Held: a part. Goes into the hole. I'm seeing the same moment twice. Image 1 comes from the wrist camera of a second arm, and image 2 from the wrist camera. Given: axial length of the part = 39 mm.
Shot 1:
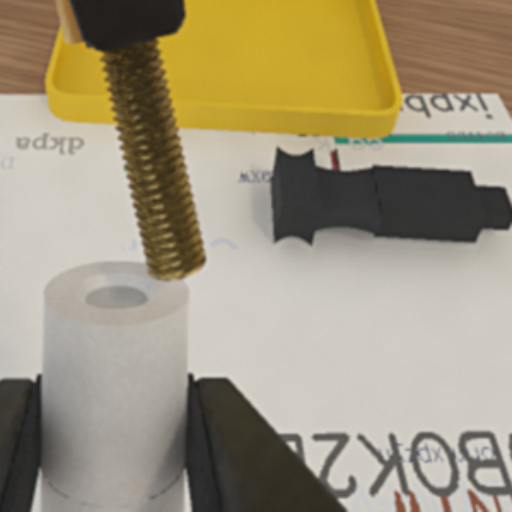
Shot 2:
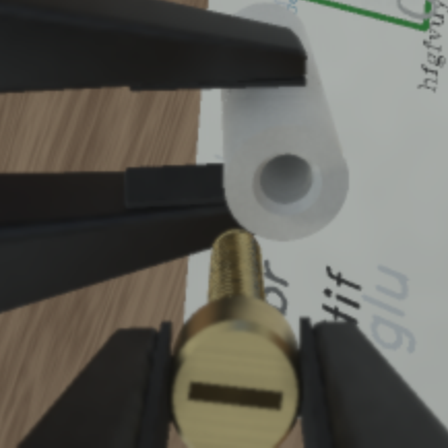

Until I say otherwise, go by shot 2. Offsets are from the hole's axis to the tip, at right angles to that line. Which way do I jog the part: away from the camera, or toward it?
toward

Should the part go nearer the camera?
Yes

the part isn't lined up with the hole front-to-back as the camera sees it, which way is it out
back, away from the camera

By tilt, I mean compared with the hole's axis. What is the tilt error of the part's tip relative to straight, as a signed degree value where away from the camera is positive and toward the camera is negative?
+14°

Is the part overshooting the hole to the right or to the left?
left
